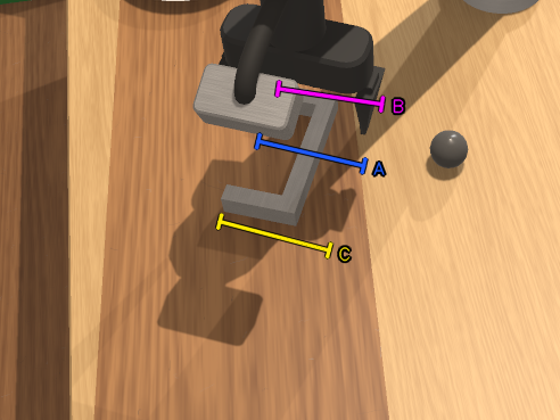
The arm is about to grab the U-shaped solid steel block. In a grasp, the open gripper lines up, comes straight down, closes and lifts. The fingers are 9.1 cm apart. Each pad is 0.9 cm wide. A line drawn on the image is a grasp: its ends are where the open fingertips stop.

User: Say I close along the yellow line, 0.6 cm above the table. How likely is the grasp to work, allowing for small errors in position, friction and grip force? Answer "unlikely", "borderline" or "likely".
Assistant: unlikely
